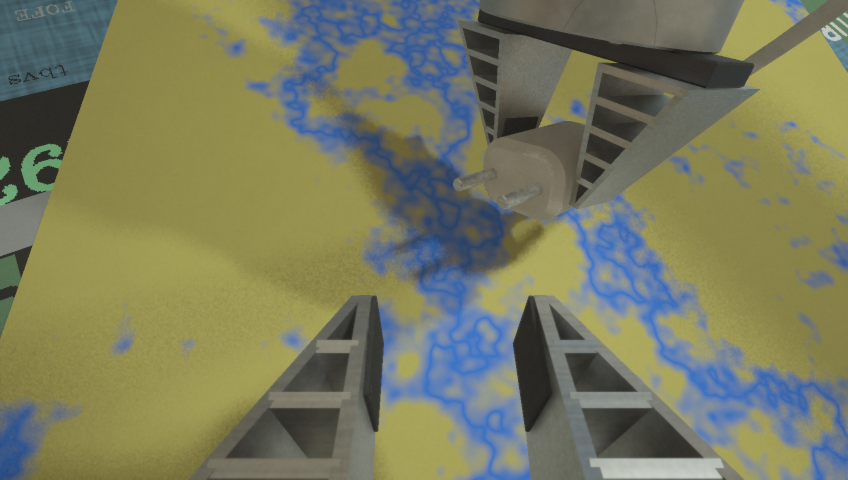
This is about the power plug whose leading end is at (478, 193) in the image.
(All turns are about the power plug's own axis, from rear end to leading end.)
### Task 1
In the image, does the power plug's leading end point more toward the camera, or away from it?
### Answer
toward
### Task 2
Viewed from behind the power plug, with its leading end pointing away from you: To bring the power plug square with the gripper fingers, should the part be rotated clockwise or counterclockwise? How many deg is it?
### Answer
counterclockwise, 7.7 degrees
